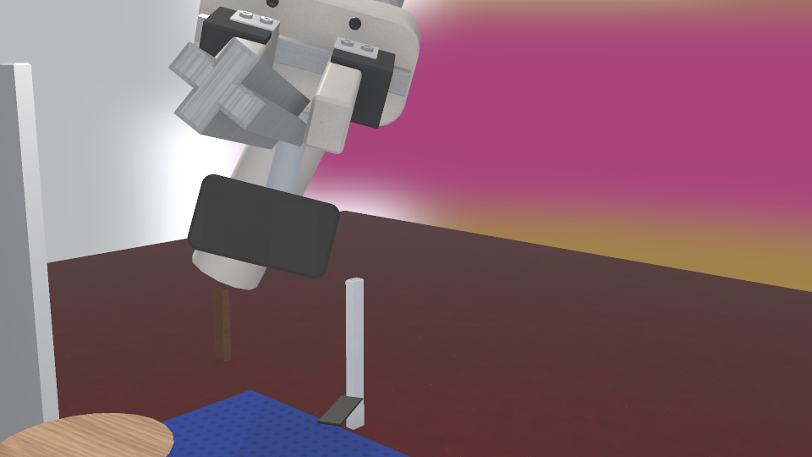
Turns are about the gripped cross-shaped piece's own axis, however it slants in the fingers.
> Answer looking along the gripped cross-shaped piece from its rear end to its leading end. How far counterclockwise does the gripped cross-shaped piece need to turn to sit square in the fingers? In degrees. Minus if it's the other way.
-25
